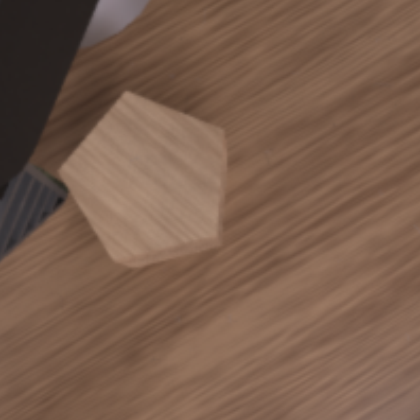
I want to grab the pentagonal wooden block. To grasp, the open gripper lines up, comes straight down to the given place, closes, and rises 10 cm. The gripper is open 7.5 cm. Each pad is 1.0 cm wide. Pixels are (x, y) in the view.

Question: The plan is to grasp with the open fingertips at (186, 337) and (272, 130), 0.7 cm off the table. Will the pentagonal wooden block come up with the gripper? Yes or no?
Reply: No
